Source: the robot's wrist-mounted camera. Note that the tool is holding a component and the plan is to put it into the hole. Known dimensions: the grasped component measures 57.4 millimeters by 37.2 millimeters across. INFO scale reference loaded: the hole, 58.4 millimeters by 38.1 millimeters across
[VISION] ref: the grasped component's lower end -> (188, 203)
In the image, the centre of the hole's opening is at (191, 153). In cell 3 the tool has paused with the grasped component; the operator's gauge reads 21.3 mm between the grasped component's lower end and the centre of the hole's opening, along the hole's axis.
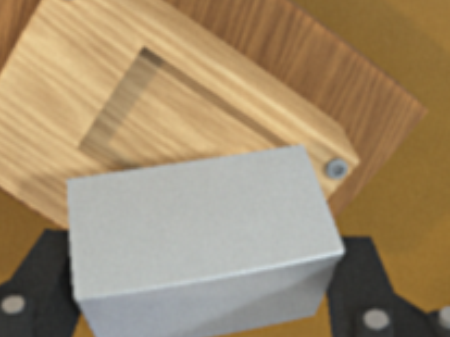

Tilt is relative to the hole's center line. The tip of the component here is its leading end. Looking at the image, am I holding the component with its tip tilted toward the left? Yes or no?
Yes
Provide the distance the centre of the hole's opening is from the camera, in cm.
16.0 cm
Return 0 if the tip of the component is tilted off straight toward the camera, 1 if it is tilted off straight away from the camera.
0
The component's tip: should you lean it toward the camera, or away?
away
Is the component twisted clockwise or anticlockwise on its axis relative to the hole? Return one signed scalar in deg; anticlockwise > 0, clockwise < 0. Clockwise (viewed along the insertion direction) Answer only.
37
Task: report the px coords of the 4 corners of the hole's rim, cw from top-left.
(143, 45), (309, 157), (234, 245), (76, 148)
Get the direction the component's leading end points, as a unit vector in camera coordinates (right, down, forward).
[-0.22, -0.74, 0.64]
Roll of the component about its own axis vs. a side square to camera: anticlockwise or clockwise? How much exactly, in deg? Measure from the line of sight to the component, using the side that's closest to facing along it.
Clockwise, 5 degrees
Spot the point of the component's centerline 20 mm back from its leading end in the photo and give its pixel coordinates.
(203, 270)
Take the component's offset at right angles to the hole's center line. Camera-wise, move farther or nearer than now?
Nearer
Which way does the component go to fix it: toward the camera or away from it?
Toward the camera, 5 mm.
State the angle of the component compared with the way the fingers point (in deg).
28 degrees
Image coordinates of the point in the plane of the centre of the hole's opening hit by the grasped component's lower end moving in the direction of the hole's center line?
(192, 168)
